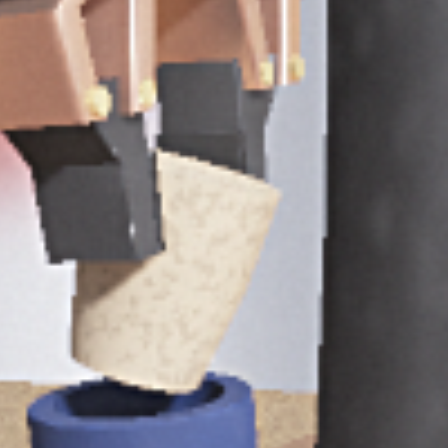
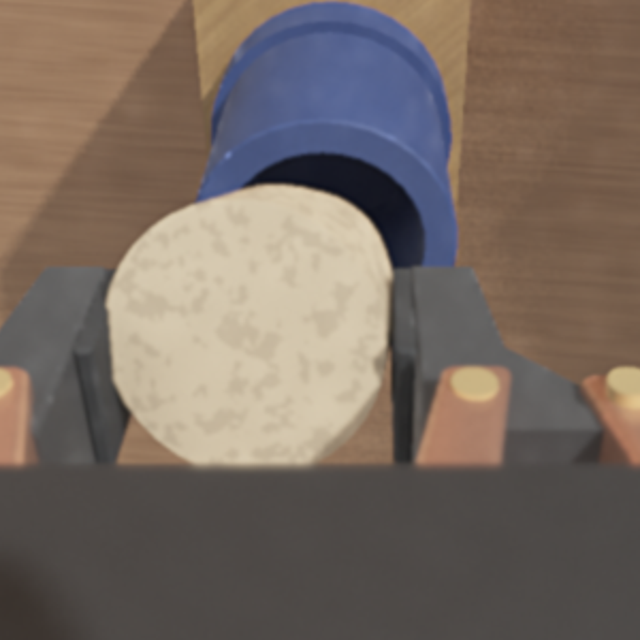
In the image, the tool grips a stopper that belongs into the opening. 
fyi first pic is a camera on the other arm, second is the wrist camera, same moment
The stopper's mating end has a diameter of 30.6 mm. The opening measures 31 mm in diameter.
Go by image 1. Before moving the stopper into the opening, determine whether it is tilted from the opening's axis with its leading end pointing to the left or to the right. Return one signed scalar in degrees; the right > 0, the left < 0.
-20
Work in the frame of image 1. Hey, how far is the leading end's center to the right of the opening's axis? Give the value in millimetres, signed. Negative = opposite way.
-0.4
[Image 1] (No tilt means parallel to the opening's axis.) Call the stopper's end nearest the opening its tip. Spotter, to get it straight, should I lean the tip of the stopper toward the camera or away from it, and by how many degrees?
Toward the camera, 2°
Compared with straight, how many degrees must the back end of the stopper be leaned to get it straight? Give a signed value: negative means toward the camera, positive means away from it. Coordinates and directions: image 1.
+2°
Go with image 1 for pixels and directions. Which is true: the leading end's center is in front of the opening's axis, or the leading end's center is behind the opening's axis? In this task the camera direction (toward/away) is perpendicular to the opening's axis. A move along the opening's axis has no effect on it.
Behind
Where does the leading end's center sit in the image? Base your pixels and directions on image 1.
(133, 368)
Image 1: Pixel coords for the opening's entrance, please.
(139, 396)
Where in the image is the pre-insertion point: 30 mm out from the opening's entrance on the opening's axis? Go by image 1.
(122, 234)
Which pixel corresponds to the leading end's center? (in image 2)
(308, 271)
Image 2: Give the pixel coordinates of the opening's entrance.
(324, 245)
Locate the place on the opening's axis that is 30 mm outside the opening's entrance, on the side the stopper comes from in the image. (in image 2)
(316, 362)
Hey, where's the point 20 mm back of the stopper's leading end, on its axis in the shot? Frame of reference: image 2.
(278, 304)
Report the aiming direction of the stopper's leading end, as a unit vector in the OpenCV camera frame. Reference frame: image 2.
[0.14, -0.26, 0.96]
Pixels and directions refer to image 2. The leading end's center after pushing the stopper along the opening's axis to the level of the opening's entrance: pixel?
(309, 255)
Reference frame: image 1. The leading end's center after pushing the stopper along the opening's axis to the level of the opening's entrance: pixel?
(136, 393)
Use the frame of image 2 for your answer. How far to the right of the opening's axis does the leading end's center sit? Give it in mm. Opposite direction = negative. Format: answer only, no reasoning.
-2.1
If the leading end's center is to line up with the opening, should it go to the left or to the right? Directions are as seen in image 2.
Right
